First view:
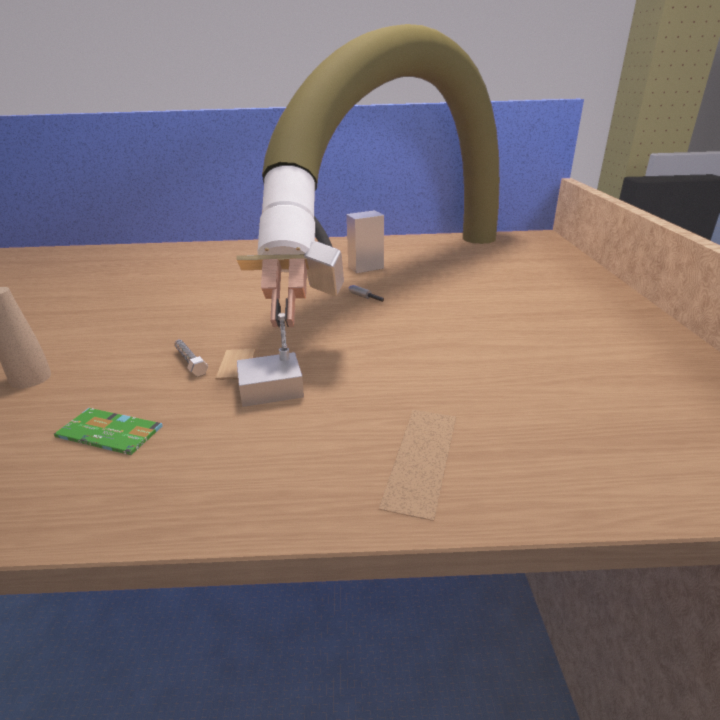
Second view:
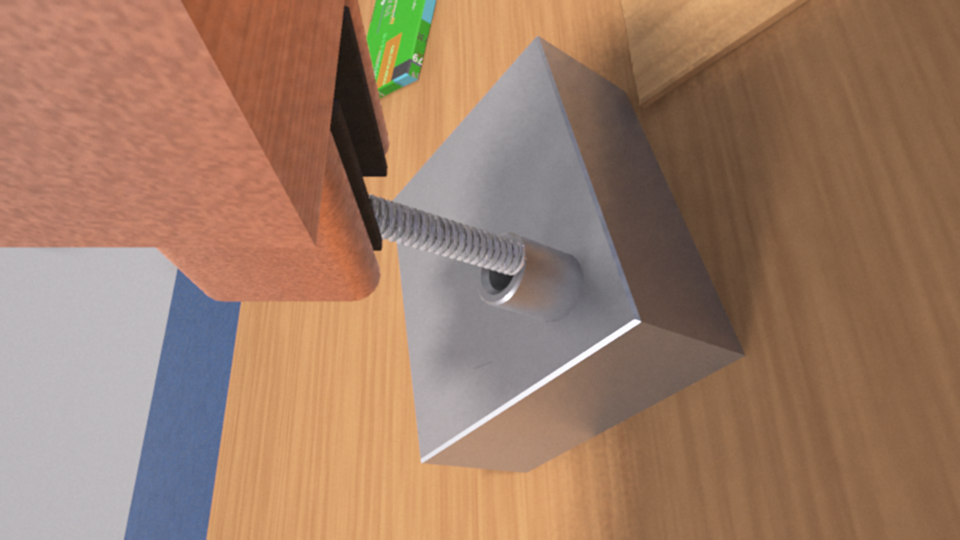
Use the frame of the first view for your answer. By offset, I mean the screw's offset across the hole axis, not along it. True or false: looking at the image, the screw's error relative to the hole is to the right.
True
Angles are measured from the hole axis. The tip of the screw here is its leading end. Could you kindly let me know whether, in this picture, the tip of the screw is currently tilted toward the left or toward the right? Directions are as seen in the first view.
The tip is tilted toward the left.
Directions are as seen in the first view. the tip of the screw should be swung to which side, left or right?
right
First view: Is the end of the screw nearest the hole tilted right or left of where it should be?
left
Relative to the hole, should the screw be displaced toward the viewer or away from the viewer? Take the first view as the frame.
Toward the viewer
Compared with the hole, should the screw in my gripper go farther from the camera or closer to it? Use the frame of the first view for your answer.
It should go closer to the camera.
